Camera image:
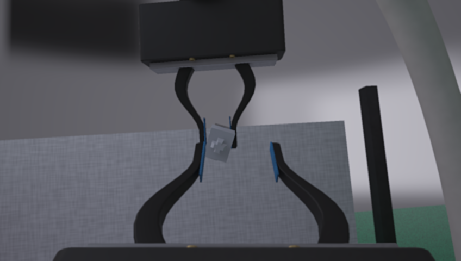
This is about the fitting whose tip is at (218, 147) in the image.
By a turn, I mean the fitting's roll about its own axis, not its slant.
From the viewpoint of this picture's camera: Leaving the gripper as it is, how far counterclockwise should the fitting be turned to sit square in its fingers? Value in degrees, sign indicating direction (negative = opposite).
+21

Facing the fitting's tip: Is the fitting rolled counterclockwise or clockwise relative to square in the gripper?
clockwise

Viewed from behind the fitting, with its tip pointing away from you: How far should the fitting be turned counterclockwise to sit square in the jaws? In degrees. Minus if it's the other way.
-21

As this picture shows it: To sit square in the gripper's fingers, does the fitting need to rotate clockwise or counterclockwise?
counterclockwise
